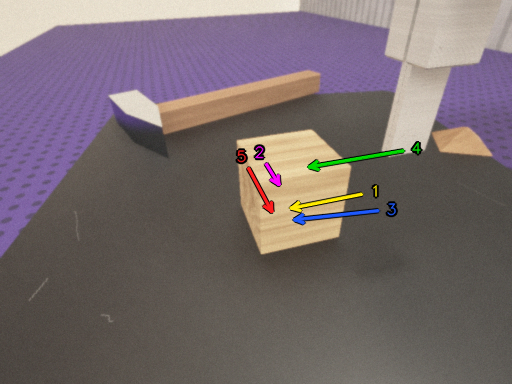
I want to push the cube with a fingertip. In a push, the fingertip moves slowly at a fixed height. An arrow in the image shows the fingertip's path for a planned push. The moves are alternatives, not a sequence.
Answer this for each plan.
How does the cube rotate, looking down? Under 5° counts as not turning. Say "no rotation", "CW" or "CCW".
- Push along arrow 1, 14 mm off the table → CW
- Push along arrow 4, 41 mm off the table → CW
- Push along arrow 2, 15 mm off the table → no rotation
